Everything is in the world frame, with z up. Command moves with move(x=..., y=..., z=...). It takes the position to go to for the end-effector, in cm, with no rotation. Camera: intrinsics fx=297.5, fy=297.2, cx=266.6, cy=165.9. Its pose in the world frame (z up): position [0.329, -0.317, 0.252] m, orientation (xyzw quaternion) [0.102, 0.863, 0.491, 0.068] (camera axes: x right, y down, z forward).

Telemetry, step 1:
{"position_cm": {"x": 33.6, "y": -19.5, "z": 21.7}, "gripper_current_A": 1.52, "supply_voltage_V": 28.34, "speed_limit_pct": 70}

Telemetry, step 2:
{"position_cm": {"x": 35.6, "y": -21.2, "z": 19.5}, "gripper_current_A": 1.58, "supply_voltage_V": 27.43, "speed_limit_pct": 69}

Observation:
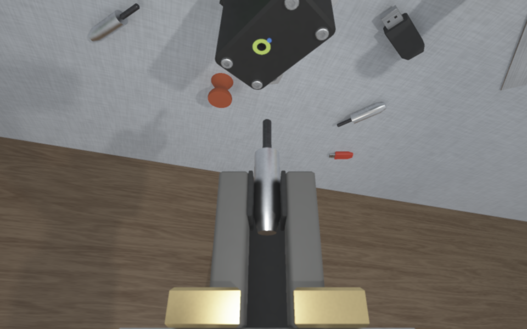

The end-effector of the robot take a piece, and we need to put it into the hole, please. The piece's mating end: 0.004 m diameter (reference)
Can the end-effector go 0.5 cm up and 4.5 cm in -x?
move(x=31.1, y=-21.2, z=20.0)
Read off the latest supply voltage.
27.43 V
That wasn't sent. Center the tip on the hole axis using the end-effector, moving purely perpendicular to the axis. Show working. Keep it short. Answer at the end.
Now at {"x": 35.6, "y": -21.2, "z": 19.5}
Move by {"x": -0.2, "y": -2.0, "z": 0.0}
x: 35.6 - 0.2 = 35.4
y: -21.2 - 2.0 = -23.2
z: 19.5 + 0.0 = 19.5
So: move(x=35.4, y=-23.2, z=19.5)
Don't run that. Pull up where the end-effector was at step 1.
{"x": 33.6, "y": -19.5, "z": 21.7}
